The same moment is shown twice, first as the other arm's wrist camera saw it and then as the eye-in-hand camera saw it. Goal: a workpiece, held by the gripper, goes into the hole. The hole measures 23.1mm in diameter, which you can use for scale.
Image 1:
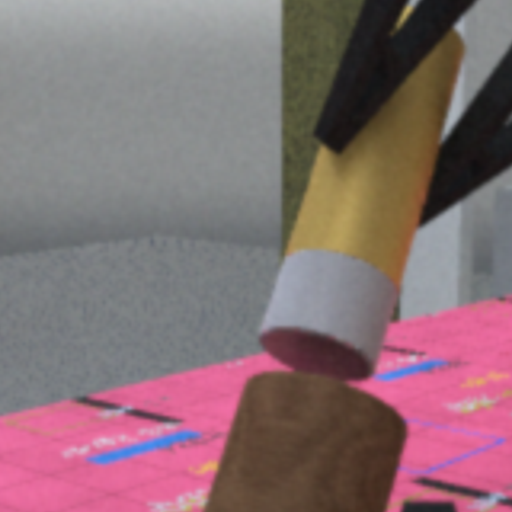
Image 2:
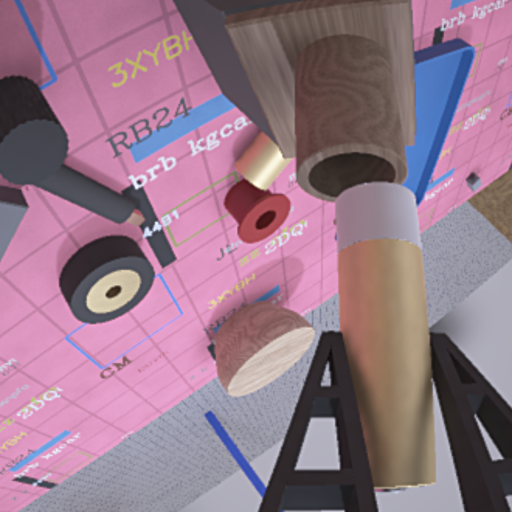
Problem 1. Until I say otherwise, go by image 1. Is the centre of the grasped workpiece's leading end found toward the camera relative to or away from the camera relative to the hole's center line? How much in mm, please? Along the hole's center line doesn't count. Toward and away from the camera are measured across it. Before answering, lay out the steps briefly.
Image 1: leading end at [316, 357], hole at [326, 407]
Image 2: leading end at [375, 202], hole at [352, 177]
Let g be the gap along the axis, d the offset away from image 1's camera, and s the offset to the right in image 1
s ≈ -4.2 mm
In image 1 it looks 7.8 mm out along the axis: 0.94 g - 0.34 d = 7.8
In image 2 it looks 5.5 mm across the axis (right is positive): -0.86 d - 0.51 s = 5.5
Solving: g = 6.9 mm, d = -3.9 mm
Final answer: Toward, 3.9 mm

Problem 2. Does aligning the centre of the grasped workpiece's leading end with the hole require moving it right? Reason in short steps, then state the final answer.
Leading end at [316, 357], hole at [326, 407]
Gap along the axis ≈ 6.9 mm
Pushed straight in, it lands at [305, 393]
Its miss has a component of 24.5 px left
Scale that way ≈ 5.83 px/mm
Offset = 24.5 / 5.83 = 4.2 mm
Final answer: Yes
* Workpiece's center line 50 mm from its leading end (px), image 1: [388, 120]
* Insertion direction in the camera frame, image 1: [-0.30, 0.91, -0.30]
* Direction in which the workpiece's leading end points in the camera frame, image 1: [-0.30, 0.91, -0.30]
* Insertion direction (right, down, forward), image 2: [0.00, -0.95, 0.31]
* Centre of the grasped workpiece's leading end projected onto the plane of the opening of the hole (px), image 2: [373, 179]

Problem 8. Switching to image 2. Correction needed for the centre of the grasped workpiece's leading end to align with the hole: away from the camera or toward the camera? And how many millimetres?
Toward, 1.8 mm

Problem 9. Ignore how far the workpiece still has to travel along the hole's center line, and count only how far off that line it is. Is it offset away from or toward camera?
Away
